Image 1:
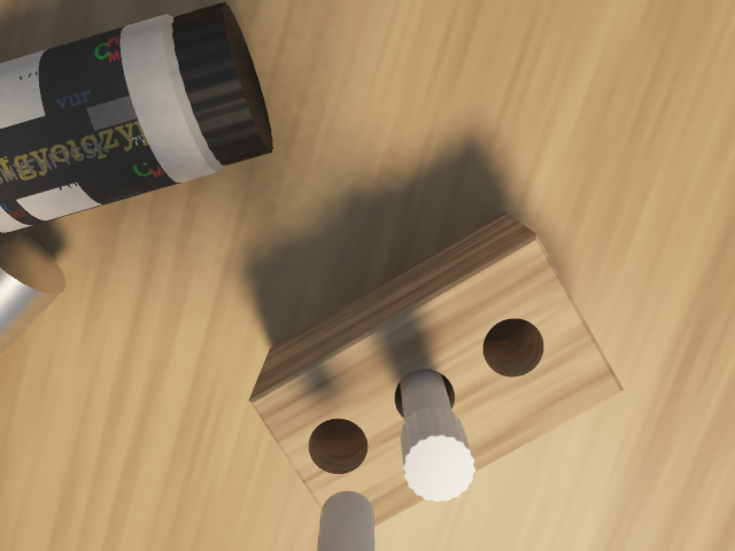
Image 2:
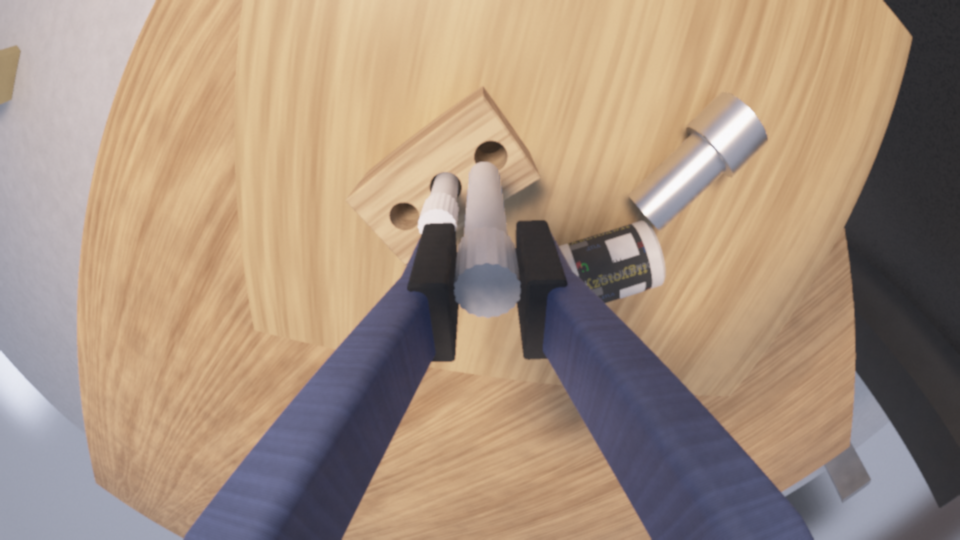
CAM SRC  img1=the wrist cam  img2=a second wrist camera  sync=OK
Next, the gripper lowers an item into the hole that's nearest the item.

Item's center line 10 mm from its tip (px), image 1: x=346, y=539
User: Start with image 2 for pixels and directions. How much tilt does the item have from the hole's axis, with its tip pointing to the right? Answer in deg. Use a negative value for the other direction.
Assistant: 0
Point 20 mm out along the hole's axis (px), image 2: x=492, y=172
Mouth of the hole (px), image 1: x=338, y=446
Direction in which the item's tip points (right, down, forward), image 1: [0.00, -0.20, 0.98]
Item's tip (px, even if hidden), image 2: x=484, y=175
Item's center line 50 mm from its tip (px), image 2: x=486, y=247
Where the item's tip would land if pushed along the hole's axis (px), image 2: x=483, y=153
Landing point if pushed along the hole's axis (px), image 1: x=350, y=453
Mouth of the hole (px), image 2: x=490, y=156
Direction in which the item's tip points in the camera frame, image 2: [-0.01, -0.55, 0.84]
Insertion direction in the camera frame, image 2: [-0.01, -0.54, 0.84]
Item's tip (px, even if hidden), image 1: x=347, y=513
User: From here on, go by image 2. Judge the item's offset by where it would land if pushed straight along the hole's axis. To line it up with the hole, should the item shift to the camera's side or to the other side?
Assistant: the other side
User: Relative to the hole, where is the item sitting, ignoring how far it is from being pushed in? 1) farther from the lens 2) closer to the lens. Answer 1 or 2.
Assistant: 2
